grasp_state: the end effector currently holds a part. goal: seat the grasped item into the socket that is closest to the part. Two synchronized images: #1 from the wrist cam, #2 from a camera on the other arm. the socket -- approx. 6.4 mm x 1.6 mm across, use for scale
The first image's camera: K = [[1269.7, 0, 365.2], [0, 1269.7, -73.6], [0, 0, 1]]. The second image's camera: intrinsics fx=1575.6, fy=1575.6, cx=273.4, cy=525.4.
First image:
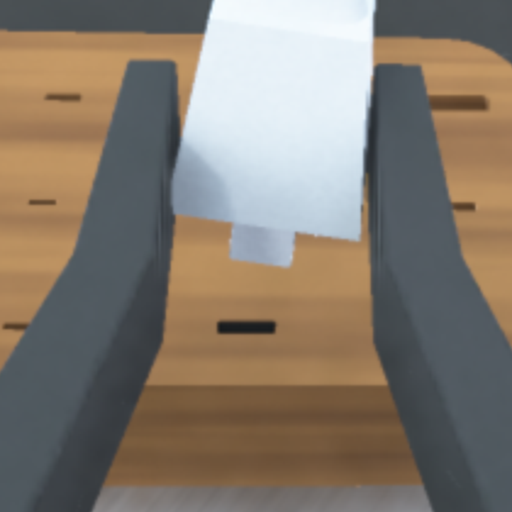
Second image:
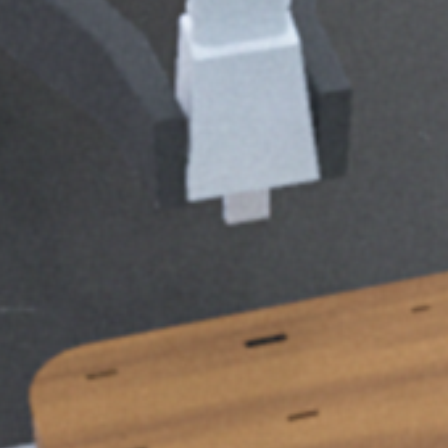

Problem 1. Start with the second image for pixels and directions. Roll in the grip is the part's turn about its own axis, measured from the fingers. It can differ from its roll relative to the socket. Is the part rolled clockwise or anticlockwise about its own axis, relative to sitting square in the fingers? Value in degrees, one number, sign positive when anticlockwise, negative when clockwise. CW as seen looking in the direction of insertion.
-6
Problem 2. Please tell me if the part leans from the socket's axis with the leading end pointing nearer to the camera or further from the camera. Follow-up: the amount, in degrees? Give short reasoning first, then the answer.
If it were straight, the part would be seen about 53° from end-on
It's seen about 45° from end-on
Its upper end leans 53 - 45 = 8° nearer to the camera, so its leading end points further from the camera
Answer: 8° further
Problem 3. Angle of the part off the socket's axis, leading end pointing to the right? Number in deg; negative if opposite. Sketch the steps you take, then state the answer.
Leading end at (247,217)
30 mm back along its center line: (240,40)
If it were straight, that would be at (250,20)
The difference has a component of 9.7 px to the left
At about 8.15 px/mm, that's 9.7 / 8.15 = 1.2 mm
Its upper end leans asin(1.2 / 30) = 2° that way, so its leading end points to the right
Answer: 2
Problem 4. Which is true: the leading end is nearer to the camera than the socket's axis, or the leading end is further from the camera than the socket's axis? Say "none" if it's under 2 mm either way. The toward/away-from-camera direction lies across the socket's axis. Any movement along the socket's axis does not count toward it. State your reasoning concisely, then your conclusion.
The second image: leading end at (247,217), socket at (265,340)
The first image: leading end at (260,258), socket at (246,327)
Let g be the gap along the axis, d the offset away from the second image's camera, and s the offset to the right in the second image
s ≈ -3.0 mm
In the second image it looks 16.8 mm out along the axis: 0.75 g + 0.66 d + 0.01 s = 16.8
In the first image it looks 6.3 mm out along the axis: 0.52 g - 0.79 d + 0.32 s = 6.3
Solving: g = 19.3 mm, d = 3.5 mm
Answer: Further
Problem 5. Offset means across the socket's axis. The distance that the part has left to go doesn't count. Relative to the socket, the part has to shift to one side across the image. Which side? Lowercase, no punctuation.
right
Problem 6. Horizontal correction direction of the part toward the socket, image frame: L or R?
R
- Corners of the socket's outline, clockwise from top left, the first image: (217,320), (276,321), (275,334), (216,333)
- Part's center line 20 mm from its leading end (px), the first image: (280,103)
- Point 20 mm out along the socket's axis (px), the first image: (245,216)
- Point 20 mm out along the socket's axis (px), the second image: (268,229)
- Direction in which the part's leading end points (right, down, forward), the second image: [0.02, 0.56, 0.83]
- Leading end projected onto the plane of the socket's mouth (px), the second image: (245,323)
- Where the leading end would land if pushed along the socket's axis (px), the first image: (260,364)
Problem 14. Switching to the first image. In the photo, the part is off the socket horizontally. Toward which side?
The right side
